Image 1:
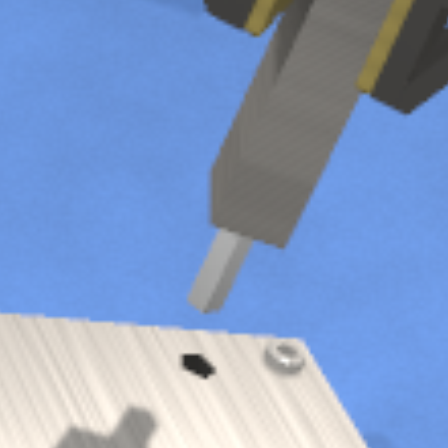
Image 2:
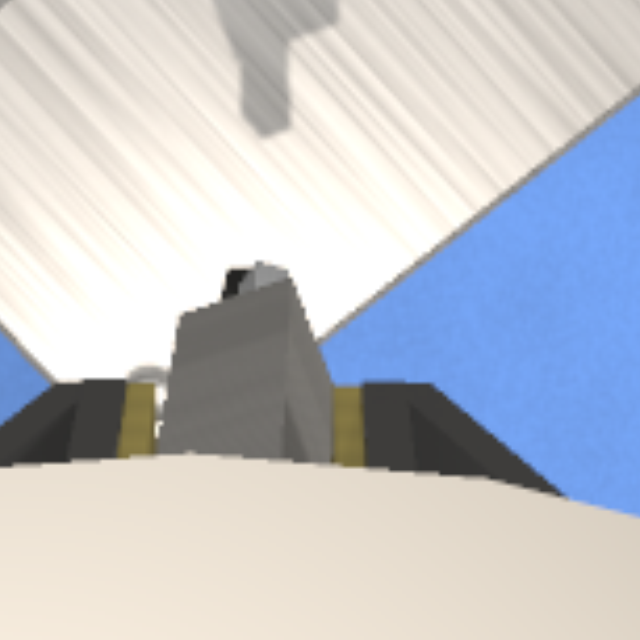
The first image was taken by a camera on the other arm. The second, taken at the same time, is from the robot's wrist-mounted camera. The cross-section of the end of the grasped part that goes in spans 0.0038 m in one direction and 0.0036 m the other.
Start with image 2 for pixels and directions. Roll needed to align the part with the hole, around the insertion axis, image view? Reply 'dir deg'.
ccw 20.5
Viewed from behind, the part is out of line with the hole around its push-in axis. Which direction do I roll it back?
Counterclockwise
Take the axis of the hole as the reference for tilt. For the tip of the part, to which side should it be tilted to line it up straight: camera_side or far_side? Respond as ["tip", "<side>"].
["tip", "camera_side"]
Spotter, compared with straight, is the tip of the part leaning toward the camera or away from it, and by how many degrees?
Away from the camera, 1.8°
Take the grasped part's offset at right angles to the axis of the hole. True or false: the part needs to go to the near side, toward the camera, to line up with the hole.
False
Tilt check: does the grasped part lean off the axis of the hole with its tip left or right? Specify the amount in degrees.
Right, 1.6 deg
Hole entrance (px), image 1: [197, 365]
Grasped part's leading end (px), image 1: [202, 303]
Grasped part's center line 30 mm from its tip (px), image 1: [315, 64]
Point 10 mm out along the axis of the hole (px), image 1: [230, 292]
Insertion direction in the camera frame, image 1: [-0.38, 0.76, 0.53]
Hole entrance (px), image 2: [247, 289]
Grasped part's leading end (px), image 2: [266, 283]
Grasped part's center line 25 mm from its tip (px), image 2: [252, 455]
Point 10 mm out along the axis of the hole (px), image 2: [245, 351]
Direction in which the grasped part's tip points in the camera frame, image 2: [0.05, -0.20, 0.98]
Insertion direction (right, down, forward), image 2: [0.02, -0.24, 0.97]
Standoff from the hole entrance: 10.5 mm
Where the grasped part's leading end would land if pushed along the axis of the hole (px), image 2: [268, 222]
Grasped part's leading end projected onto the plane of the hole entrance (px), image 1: [168, 381]
